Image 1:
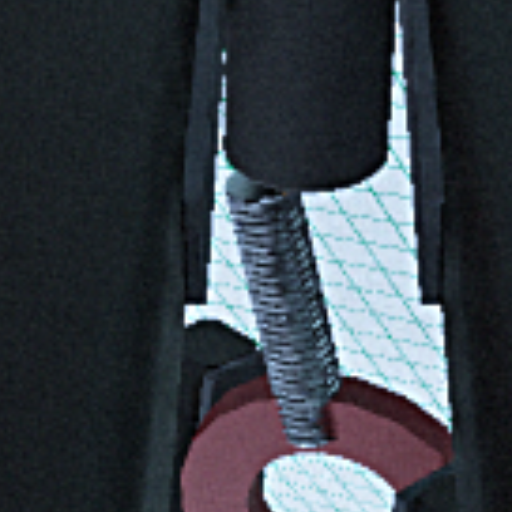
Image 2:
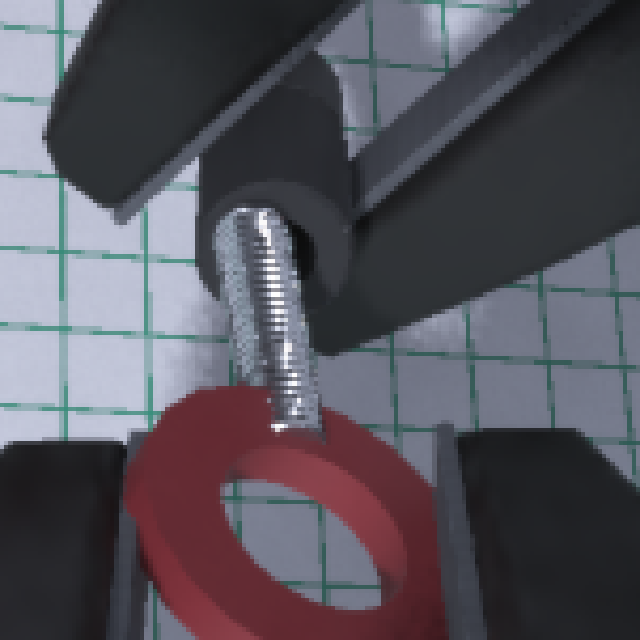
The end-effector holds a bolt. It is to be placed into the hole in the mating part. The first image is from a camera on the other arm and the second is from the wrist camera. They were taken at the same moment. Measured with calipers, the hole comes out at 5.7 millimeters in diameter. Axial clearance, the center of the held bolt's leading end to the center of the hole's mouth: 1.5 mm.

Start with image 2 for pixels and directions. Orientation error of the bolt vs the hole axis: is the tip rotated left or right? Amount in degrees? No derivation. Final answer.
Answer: Left, 6°
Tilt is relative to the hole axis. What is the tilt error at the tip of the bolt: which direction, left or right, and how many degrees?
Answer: Left, 6°
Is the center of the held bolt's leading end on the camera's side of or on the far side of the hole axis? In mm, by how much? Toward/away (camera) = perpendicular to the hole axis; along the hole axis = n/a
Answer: Camera's side, 3 mm
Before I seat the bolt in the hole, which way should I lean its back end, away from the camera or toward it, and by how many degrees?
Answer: Toward the camera, by 12 degrees.
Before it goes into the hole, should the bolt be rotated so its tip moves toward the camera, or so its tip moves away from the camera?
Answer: It should be rotated so its tip moves away from the camera.
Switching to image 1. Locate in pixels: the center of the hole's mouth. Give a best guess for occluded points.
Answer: [305, 154]
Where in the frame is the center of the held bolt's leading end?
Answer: [260, 179]
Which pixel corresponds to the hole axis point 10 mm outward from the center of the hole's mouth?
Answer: [299, 287]
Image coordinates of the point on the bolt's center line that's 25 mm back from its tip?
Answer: [328, 477]
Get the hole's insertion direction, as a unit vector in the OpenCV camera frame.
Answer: [0.04, -0.94, -0.33]
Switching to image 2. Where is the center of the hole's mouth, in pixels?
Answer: [274, 255]
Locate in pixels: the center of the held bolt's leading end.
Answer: [250, 232]
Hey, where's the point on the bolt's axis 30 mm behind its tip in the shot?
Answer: [309, 576]
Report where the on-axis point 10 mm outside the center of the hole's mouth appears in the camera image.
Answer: [275, 333]
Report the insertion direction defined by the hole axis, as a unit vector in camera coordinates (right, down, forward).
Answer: [0.01, -0.58, 0.81]
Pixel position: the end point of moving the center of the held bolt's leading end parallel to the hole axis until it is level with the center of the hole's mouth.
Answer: [250, 222]
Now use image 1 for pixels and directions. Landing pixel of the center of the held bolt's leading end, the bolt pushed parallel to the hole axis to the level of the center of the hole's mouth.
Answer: [261, 159]
